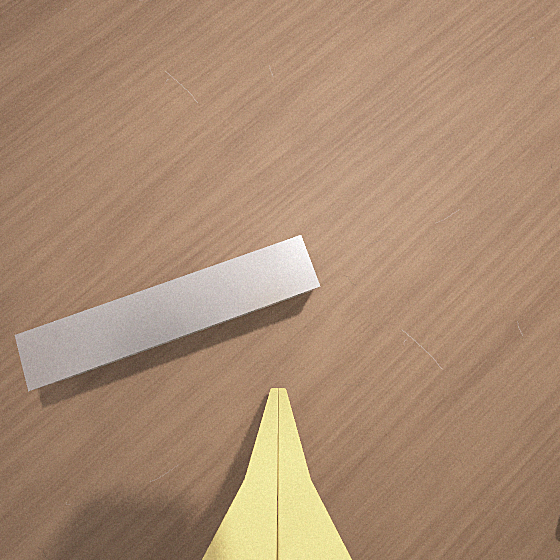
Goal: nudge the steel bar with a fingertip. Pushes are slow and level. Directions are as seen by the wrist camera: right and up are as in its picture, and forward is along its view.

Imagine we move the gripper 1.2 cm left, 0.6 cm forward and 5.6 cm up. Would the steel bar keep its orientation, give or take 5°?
No

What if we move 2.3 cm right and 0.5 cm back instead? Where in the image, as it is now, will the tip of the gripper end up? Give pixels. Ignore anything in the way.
[329, 397]
